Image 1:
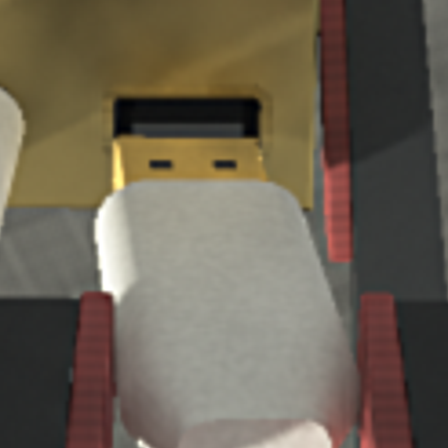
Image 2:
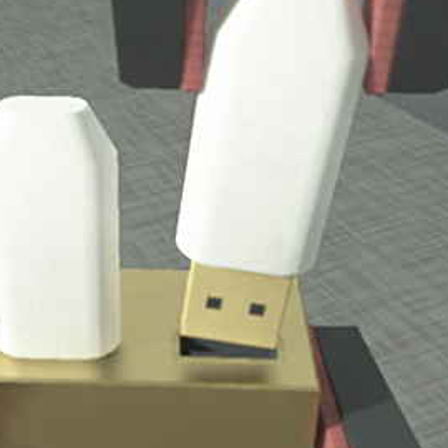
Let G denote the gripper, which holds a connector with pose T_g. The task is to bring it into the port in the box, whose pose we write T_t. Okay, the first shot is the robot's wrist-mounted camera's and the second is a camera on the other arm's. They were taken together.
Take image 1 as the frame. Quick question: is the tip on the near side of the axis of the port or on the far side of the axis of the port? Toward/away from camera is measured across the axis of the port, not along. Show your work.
Image 1: tip at (184, 160), port at (187, 124)
Image 2: tip at (228, 332), port at (227, 346)
Let g be the gap along the axis, d the offset away from image 1's camera, and s the offset to the right in image 1
s ≈ -0.1 mm
In image 1 it looks 3.1 mm out along the axis: 0.36 g + 0.93 d = 3.1
In image 2 it looks 1.8 mm out along the axis: 0.81 g - 0.59 d + 0.02 s = 1.8
Solving: g = 3.6 mm, d = 1.9 mm
So: far side
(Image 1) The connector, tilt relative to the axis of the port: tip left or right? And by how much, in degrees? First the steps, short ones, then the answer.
Tip at (184, 160)
30 mm back along its center line: (226, 336)
If it were straight, that would be at (178, 322)
The difference has a component of 48.5 px right
At about 14.07 px/mm, that's 48.5 / 14.07 = 3.4 mm
Its rear end leans asin(3.4 / 30) = 7° that way, so its tip points left
So: left, 7°
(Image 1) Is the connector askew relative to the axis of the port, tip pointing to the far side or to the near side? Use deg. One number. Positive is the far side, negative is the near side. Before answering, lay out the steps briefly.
If it were straight, the connector would be seen about 22° from end-on
It's seen about 25° from end-on
Its rear end leans 25 - 22 = 3° to the far side, so its tip points to the near side
So: -3
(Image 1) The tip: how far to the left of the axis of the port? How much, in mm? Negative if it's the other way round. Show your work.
Tip at (184, 160), port at (187, 124)
Gap along the axis ≈ 3.6 mm
Pushed straight in, it lands at (185, 145)
Its miss has a component of 1.4 px left
Scale that way ≈ 11.51 px/mm
Offset = 1.4 / 11.51 = 0.1 mm
So: +0.1
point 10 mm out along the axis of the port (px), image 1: (185, 169)
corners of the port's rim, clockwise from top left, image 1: (113, 95), (261, 97), (260, 153), (113, 152)
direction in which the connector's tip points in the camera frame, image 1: [-0.13, -0.40, 0.91]
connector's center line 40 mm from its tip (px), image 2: (292, 24)
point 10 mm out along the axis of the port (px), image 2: (231, 281)
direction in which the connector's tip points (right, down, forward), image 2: [-0.11, 0.83, 0.55]
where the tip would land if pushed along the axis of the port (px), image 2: (227, 354)
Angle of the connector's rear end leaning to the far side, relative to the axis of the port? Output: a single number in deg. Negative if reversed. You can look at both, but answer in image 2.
-2
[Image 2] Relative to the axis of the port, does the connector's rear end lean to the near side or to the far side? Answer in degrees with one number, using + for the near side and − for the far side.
+2
